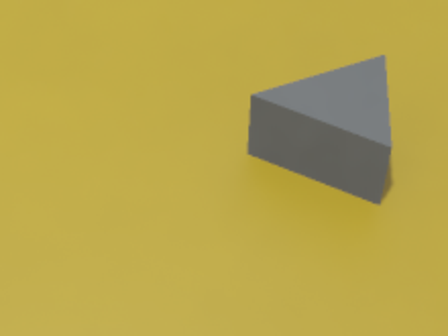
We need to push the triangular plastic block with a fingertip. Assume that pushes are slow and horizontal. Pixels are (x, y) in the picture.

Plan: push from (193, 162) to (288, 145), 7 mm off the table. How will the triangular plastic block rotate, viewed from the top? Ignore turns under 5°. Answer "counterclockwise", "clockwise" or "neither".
clockwise
